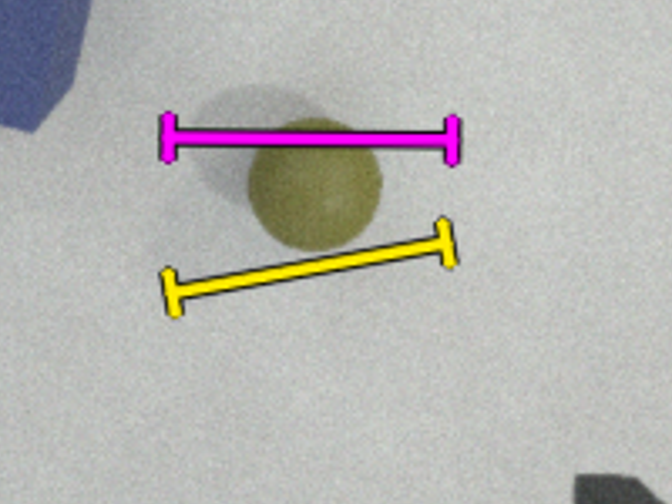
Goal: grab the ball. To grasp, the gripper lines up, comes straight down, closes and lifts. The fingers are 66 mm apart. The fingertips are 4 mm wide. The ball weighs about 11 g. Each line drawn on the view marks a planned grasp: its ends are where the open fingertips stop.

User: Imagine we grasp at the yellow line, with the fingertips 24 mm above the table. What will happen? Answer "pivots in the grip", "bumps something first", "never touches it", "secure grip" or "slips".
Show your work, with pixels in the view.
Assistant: Open fingertips: (171, 293) and (446, 243)
Way in: clear.
Between the pads: nothing. They close 1 mm to the side of it.
Answer: never touches it
